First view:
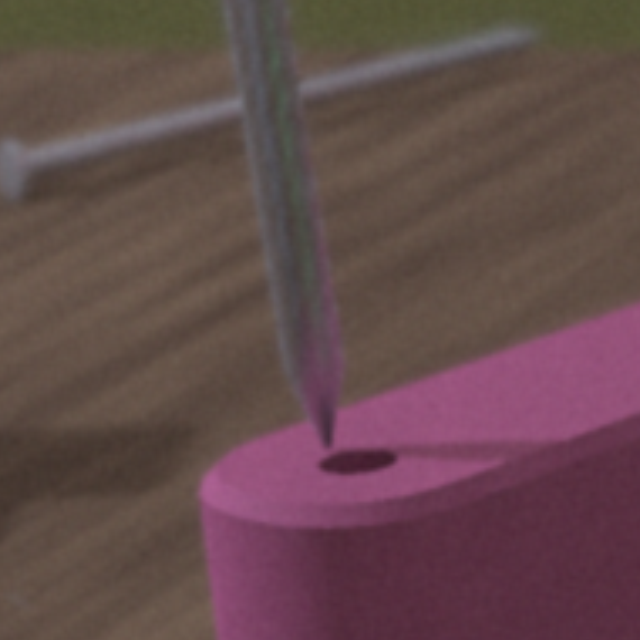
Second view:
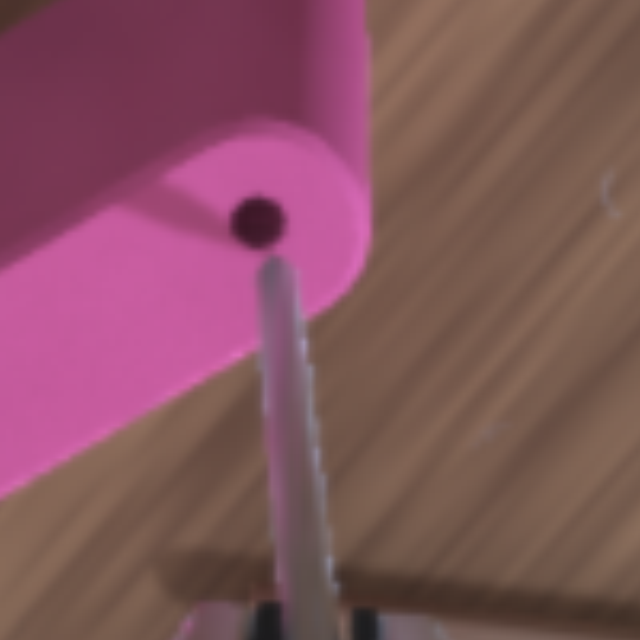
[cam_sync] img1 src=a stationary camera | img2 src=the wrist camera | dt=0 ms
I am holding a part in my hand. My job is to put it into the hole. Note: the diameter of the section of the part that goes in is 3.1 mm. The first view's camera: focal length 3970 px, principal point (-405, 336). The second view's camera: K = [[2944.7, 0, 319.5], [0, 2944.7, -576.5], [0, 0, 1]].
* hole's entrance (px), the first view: (357, 461)
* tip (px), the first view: (327, 447)
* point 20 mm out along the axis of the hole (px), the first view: (313, 73)
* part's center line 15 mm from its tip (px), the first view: (283, 174)
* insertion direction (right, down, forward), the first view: [0.16, 0.95, 0.25]
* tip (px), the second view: (273, 256)
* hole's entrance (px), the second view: (258, 222)
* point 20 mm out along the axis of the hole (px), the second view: (249, 368)
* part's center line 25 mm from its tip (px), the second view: (287, 399)
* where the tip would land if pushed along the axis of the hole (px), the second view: (274, 255)
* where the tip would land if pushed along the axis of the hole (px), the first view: (328, 450)
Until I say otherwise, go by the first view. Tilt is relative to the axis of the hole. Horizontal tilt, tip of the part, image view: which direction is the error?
Right
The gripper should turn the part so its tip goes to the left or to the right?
So the tip goes to the left.
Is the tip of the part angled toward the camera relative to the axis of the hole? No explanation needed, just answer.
no
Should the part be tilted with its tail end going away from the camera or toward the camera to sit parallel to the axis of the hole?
away
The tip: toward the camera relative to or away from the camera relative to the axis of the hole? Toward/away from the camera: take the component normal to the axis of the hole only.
away
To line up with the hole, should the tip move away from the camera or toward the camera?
toward
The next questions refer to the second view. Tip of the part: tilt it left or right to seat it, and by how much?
Right by 3°
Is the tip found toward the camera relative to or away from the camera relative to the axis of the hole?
away
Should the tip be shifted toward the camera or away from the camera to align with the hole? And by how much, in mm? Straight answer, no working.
2.4 mm toward
